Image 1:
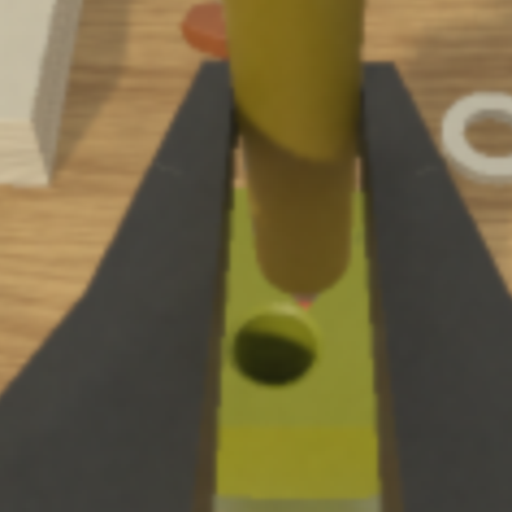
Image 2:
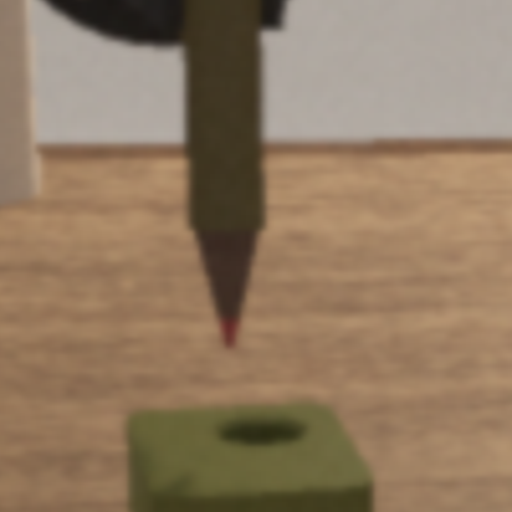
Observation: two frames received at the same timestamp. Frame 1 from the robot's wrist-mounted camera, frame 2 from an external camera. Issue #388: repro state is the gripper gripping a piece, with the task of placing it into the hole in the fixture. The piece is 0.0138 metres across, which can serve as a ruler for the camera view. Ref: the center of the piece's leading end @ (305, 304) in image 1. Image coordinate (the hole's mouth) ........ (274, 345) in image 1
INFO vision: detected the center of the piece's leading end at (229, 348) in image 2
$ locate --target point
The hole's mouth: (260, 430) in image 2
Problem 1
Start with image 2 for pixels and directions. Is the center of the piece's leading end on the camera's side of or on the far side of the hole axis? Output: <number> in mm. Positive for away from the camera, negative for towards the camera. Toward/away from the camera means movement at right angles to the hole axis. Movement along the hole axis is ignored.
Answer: -0.2
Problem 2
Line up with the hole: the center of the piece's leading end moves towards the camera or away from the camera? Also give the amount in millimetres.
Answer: away, 0.2 mm
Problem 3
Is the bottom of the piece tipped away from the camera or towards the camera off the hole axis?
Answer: towards
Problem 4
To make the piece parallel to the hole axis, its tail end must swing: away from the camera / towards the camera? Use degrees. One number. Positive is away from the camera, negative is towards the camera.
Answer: -9
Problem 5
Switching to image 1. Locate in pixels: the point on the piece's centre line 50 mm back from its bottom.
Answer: (299, 156)
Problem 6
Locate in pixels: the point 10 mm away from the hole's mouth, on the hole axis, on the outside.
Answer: (273, 317)
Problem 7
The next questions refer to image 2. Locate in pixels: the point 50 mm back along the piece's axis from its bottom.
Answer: (223, 65)
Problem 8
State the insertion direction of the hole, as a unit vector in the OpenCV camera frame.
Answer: [-0.05, 0.94, 0.34]
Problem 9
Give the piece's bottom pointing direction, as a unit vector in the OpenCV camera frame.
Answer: [-0.01, 0.98, 0.19]
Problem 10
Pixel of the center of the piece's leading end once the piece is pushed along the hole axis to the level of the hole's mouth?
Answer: (231, 430)
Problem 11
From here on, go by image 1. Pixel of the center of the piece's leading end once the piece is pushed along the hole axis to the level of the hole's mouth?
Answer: (304, 347)
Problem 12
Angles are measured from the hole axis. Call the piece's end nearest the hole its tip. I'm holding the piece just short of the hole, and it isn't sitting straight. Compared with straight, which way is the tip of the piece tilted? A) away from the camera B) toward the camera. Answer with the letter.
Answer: A
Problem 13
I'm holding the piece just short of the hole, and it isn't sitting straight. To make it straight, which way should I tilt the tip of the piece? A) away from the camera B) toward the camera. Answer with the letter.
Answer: B
